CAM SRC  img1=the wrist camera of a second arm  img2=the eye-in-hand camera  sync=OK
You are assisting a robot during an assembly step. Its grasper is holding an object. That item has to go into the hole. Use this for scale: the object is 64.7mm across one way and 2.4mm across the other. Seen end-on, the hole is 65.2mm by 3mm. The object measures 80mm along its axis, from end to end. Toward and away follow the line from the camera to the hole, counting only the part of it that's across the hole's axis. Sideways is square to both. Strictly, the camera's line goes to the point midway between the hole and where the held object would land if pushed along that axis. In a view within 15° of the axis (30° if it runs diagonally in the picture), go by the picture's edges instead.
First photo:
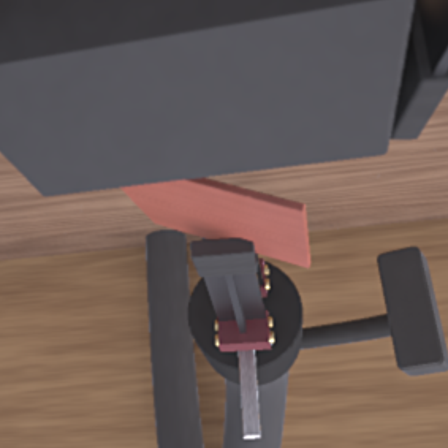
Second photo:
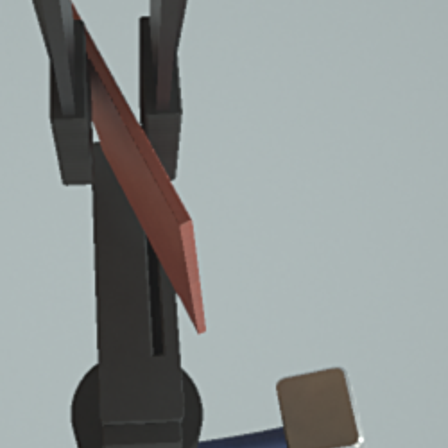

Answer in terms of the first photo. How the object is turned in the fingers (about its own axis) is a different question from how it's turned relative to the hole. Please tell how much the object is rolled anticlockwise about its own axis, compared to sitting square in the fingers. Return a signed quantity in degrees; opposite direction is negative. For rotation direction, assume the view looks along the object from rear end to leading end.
22
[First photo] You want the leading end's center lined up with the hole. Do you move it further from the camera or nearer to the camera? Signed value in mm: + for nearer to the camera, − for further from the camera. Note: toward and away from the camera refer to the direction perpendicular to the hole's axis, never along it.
0
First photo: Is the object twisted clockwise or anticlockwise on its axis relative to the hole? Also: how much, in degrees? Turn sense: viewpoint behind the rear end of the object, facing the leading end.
22° anticlockwise
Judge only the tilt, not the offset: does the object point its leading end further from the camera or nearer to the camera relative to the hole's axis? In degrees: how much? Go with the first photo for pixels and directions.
7° nearer
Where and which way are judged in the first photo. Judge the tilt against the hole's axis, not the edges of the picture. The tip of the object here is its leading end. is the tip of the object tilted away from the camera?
no
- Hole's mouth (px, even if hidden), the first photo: (179, 158)
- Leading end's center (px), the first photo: (191, 178)
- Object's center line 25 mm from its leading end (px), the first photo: (206, 203)
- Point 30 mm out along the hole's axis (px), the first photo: (200, 203)
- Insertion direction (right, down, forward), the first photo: [-0.23, -0.35, -0.91]
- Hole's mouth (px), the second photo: (152, 250)
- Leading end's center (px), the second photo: (152, 236)
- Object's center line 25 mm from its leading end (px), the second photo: (142, 201)
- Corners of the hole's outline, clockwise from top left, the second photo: (141, 155), (150, 155), (163, 353), (153, 354)
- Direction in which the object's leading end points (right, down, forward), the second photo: [0.16, 0.30, 0.94]
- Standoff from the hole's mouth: 13 mm
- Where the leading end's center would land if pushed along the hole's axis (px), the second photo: (151, 252)
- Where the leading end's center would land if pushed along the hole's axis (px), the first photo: (181, 157)
